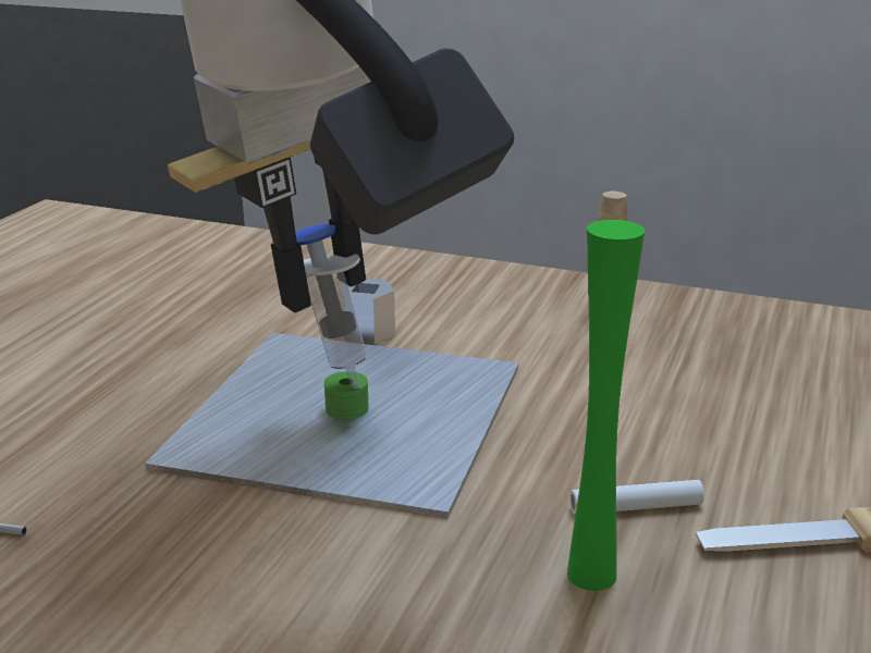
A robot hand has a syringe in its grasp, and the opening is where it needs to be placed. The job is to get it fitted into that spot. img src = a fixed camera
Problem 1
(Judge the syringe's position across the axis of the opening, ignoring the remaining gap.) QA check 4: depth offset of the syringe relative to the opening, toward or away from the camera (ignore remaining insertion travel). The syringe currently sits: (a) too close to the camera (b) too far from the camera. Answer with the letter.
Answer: a
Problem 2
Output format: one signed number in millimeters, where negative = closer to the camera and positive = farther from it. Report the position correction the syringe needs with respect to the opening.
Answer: 7.2
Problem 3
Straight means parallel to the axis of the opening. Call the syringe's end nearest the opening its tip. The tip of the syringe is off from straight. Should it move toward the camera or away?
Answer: away
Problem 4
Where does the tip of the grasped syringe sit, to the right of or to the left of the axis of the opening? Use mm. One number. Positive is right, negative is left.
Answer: 4.5
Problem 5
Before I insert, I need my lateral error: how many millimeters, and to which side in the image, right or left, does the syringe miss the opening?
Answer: 4.5 mm, right
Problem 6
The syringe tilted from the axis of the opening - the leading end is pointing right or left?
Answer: Right
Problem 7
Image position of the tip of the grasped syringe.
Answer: (355, 387)
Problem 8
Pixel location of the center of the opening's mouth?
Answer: (345, 381)
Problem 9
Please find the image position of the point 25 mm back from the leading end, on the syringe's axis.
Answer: (342, 339)
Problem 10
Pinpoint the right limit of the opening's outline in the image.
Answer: (353, 381)
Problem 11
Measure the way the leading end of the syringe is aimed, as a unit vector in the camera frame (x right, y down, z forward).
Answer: [0.22, 0.90, 0.38]
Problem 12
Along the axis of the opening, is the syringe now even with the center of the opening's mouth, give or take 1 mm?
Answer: Yes
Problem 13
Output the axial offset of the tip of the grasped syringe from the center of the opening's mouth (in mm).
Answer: 0.5
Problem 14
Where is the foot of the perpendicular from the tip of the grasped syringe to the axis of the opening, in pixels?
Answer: (345, 380)
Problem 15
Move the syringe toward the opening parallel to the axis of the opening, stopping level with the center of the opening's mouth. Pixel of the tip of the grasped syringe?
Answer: (355, 388)
